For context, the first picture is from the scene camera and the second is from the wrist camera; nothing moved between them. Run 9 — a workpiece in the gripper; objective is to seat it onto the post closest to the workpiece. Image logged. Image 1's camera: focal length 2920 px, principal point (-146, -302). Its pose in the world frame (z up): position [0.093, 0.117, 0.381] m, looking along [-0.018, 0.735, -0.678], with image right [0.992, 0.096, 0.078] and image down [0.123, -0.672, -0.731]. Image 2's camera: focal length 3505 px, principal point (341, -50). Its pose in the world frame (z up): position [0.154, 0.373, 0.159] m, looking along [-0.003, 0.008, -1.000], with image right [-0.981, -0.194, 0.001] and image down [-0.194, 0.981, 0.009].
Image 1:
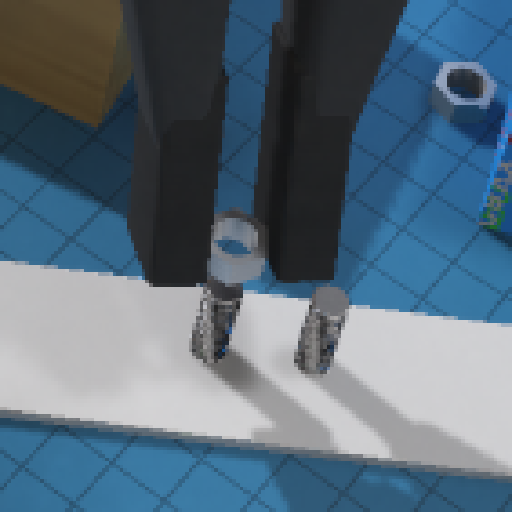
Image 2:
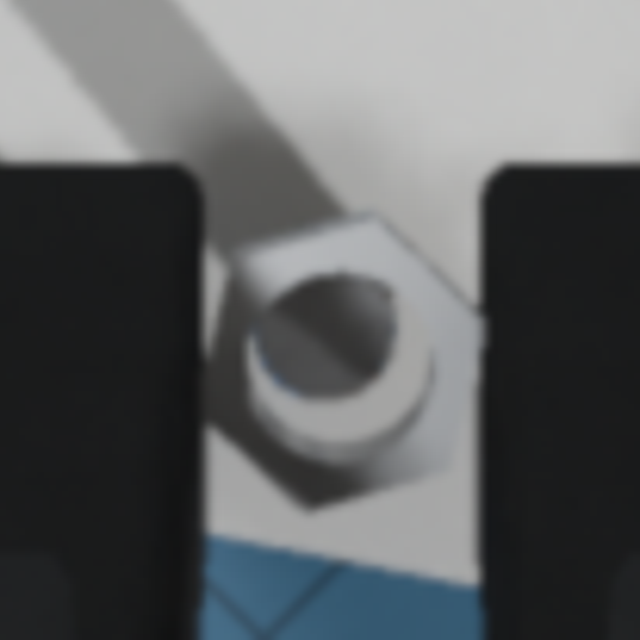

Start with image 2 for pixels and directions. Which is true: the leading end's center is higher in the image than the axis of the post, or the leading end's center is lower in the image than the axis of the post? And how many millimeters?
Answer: 0.2 mm higher
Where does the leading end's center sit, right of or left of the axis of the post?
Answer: right
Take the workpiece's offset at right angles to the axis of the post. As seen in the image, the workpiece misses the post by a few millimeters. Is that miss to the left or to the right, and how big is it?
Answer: To the right, 0.6 mm
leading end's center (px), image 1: (229, 257)
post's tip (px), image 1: (224, 287)
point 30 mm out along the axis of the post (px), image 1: (258, 164)
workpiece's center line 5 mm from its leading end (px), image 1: (235, 237)
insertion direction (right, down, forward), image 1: [-0.08, 0.73, 0.68]
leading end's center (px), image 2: (339, 349)
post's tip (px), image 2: (324, 330)
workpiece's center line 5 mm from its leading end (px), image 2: (339, 366)
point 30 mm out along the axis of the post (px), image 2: (320, 442)
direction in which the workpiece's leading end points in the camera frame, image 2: [0.00, -0.01, 1.00]
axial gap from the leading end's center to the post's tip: 7.9 mm
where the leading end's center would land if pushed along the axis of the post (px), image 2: (339, 325)
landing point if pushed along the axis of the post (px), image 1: (221, 288)
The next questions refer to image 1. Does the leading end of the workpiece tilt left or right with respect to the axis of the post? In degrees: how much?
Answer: 0°
